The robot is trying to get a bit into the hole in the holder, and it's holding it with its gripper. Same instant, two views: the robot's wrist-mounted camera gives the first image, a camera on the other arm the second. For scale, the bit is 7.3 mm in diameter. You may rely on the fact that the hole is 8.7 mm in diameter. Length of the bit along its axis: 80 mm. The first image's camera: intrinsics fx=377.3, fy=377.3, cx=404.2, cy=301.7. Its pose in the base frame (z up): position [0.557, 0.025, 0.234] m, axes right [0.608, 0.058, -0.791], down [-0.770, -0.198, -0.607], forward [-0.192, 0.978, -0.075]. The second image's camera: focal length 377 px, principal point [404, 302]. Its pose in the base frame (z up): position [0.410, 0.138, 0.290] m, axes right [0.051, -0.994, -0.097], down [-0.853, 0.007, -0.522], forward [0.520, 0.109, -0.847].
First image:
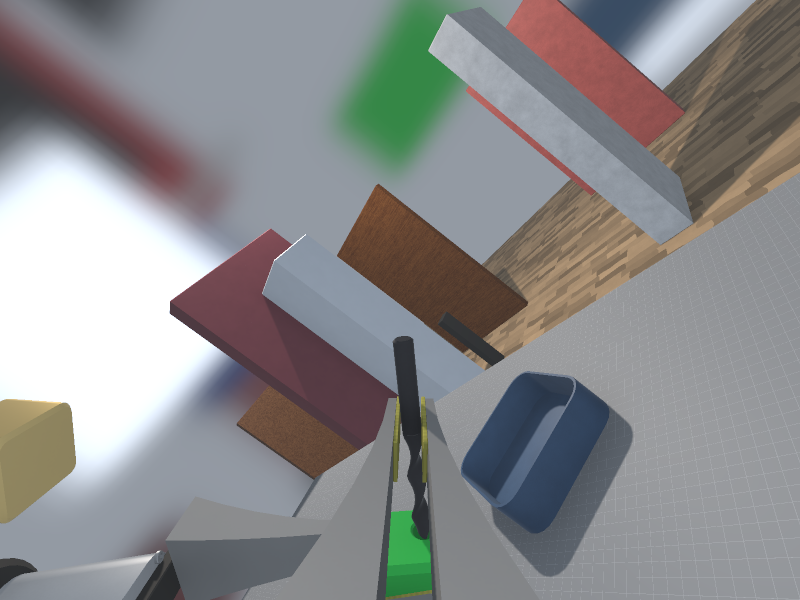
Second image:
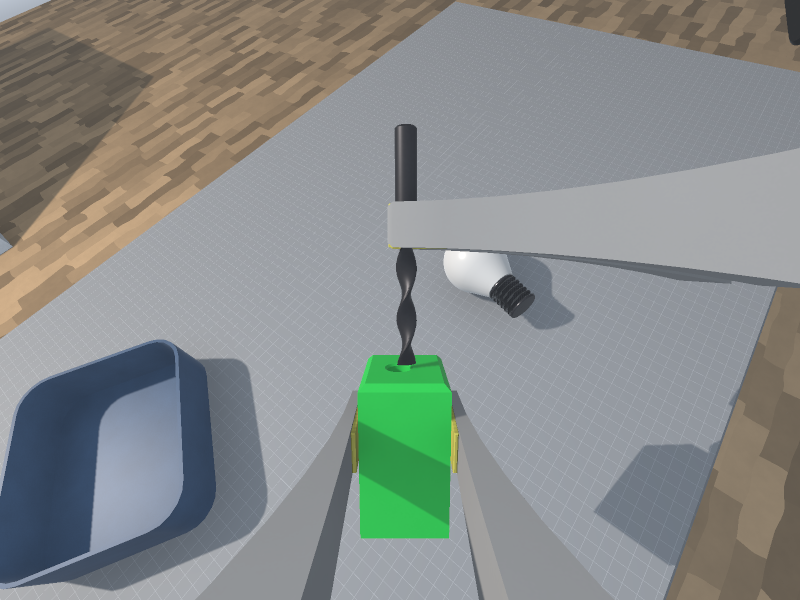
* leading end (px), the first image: [422, 532]
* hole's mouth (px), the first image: [423, 529]
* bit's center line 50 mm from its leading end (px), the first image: [410, 417]
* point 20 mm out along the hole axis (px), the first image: [421, 486]
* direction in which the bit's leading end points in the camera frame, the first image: [0.10, 0.97, 0.22]
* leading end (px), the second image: [406, 363]
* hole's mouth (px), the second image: [398, 367]
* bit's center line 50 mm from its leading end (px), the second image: [406, 223]
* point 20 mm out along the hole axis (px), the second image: [398, 313]
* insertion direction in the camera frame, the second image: [0.00, 0.99, 0.15]
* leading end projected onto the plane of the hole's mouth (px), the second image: [406, 367]
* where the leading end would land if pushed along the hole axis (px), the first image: [422, 535]
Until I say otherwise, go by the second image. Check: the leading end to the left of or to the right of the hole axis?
right
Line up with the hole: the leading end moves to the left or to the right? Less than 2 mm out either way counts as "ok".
left
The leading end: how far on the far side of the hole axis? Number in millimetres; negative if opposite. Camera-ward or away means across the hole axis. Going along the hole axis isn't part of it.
-0.5
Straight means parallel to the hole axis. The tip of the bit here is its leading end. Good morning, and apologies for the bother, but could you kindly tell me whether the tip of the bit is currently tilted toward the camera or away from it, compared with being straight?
Away
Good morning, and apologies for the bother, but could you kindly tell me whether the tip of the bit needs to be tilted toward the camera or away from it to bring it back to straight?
Toward
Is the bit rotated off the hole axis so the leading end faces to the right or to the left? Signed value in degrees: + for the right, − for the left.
0
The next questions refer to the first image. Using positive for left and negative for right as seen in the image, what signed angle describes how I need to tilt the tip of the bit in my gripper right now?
3°
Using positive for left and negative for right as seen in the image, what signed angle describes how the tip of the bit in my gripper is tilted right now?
-3°
